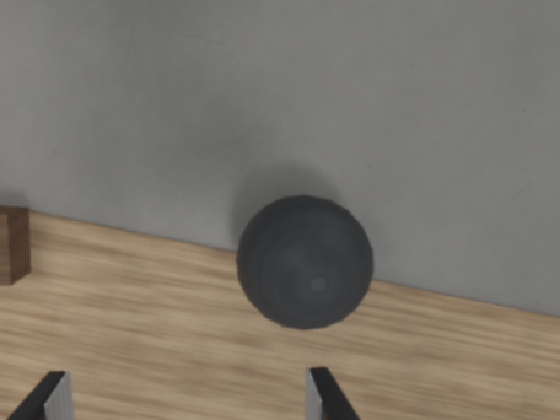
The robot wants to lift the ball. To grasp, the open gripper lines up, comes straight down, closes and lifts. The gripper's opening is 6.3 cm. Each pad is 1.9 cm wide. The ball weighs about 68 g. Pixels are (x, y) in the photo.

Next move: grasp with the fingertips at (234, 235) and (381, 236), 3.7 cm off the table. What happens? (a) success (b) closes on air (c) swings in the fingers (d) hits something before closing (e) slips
a
